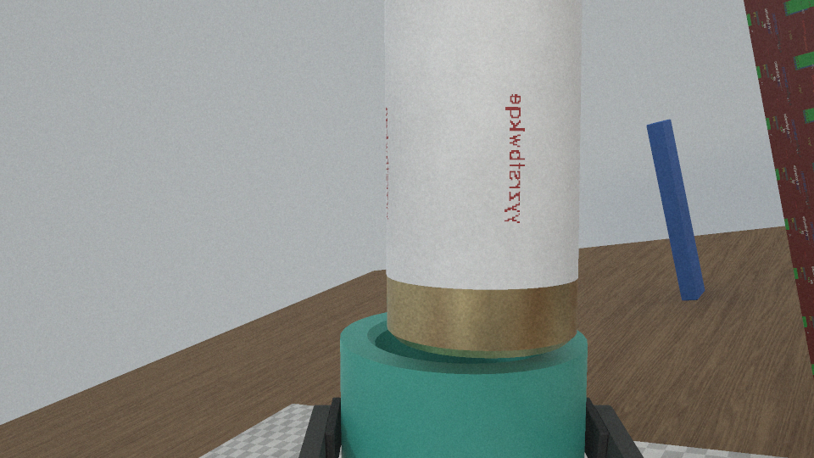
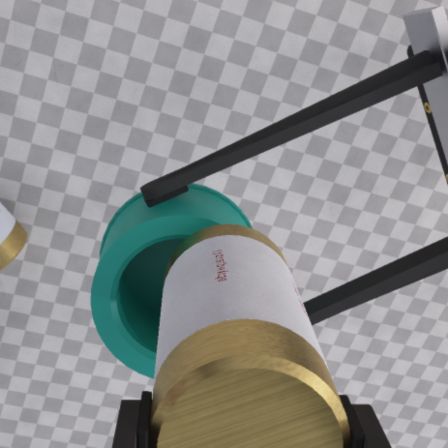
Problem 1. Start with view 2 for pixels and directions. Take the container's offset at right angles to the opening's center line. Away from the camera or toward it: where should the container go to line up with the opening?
Away from it

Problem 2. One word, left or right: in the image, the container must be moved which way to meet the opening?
left

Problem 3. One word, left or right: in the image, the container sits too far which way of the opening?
right

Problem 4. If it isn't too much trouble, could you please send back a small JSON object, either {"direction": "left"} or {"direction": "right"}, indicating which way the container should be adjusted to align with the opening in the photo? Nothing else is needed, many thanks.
{"direction": "left"}
